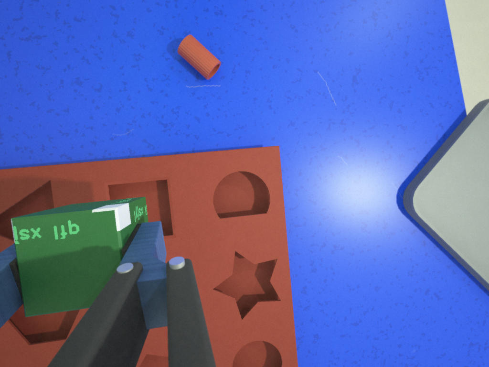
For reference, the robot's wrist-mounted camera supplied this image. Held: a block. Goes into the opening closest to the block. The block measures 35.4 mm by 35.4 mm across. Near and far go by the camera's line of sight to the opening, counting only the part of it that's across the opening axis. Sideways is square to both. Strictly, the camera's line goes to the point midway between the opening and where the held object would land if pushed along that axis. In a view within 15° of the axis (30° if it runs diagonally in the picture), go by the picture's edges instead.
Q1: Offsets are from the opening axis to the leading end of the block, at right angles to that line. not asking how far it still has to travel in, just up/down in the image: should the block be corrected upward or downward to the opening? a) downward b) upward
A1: b
